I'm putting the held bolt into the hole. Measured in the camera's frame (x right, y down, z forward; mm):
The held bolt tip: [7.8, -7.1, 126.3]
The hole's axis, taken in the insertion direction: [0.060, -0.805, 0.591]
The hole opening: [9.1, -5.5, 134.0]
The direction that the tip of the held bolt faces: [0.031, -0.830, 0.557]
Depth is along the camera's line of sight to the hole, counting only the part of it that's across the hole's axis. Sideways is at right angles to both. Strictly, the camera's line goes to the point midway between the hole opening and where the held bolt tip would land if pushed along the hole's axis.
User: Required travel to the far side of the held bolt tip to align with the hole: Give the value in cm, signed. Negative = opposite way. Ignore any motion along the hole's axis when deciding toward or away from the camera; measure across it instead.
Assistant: 0.72
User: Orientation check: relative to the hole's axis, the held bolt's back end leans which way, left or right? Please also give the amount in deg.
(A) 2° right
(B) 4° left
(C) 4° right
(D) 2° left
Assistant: A
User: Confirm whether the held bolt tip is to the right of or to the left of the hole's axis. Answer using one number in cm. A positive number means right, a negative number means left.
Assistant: -0.09
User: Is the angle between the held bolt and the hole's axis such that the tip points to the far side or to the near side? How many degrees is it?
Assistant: 2° to the near side
